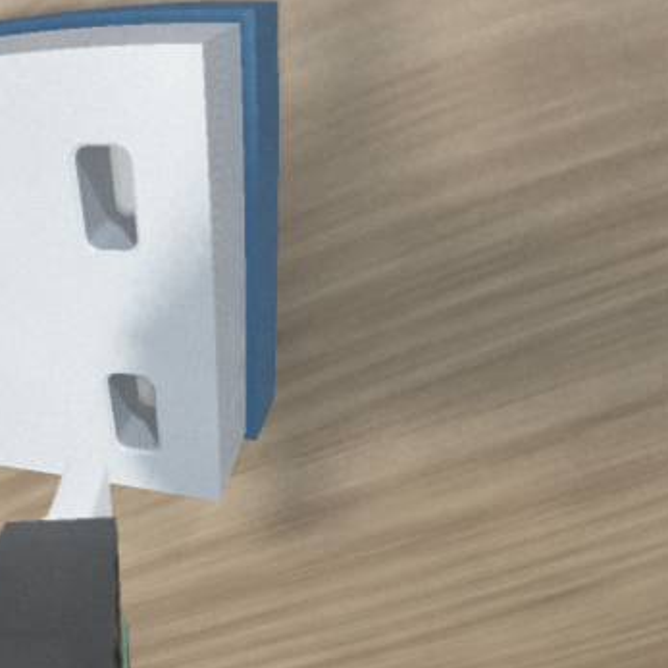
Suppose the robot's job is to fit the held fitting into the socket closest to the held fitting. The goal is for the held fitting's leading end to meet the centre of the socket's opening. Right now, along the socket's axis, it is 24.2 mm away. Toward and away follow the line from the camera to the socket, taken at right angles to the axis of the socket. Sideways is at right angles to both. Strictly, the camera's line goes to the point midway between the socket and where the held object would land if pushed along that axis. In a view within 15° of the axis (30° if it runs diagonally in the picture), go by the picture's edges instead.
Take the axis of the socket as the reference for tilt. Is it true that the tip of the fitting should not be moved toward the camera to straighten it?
No
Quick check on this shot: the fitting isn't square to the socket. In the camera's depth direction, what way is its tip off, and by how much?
Away from the camera, 5°
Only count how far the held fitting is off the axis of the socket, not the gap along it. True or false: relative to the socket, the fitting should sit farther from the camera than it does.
True
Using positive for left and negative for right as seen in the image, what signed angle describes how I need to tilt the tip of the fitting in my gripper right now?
-7°
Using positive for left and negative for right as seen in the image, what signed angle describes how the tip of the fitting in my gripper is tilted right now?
7°
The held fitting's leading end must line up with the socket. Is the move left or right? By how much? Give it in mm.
Left, 0.2 mm
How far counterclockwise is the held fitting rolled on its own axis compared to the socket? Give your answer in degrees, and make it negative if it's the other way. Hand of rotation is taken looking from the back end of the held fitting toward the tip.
-4
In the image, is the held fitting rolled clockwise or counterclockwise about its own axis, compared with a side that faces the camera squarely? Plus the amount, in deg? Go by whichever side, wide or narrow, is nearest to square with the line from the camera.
Counterclockwise, 17 degrees
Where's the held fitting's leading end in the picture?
(91, 494)
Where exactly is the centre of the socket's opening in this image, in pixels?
(132, 415)
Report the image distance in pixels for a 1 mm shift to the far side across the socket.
3.6
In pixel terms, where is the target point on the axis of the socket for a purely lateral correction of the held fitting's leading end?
(87, 500)
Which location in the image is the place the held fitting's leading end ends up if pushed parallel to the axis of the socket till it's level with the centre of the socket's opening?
(137, 409)
